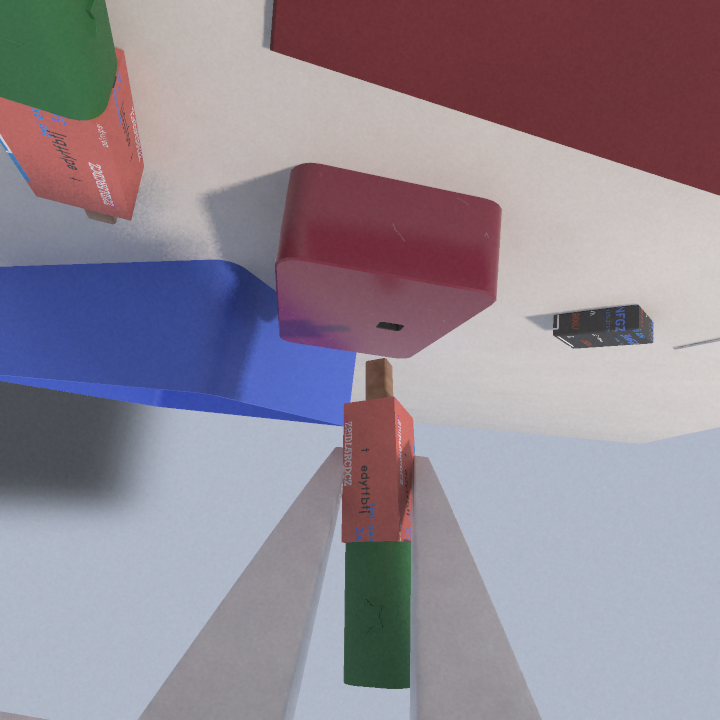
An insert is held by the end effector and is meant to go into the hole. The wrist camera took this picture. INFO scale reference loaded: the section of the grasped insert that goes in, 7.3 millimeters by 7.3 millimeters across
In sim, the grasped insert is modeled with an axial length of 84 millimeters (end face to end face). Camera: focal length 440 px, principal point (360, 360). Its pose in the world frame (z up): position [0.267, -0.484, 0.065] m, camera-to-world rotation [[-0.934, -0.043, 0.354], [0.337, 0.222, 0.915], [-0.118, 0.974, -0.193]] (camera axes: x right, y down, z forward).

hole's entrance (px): (389, 326)
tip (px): (378, 363)
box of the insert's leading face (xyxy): [364, 357, 393, 370]
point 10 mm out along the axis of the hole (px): (386, 355)
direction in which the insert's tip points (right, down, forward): [0.00, -0.90, 0.45]
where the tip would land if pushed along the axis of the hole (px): (383, 325)
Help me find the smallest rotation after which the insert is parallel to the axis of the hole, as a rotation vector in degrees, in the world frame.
[-12, 11, 0]
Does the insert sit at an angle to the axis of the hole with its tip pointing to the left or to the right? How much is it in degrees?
left, 7°
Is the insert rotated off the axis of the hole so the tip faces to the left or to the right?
left
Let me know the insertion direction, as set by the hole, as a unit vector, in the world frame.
[0.00, 0.00, -1.00]
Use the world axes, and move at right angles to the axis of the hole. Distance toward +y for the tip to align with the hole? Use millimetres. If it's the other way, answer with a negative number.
1.1
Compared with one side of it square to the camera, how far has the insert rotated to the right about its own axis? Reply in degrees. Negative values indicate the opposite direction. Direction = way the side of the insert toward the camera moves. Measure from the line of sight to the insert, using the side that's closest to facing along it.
-19
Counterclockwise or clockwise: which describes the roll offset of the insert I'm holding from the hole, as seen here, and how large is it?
Counterclockwise, 32°.
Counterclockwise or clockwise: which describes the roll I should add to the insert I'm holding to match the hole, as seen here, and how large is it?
Clockwise, 32°.
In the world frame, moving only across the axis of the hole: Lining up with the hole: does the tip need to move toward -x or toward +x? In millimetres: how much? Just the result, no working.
-x, 2.0 mm
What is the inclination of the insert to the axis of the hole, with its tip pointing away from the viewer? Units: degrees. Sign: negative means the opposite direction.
15
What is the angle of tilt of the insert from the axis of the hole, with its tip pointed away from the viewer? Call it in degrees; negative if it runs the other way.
15
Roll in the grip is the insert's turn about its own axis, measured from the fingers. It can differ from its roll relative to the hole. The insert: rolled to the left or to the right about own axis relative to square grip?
left
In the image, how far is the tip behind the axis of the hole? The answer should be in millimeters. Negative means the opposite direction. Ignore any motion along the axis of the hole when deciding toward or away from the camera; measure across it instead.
-0.5
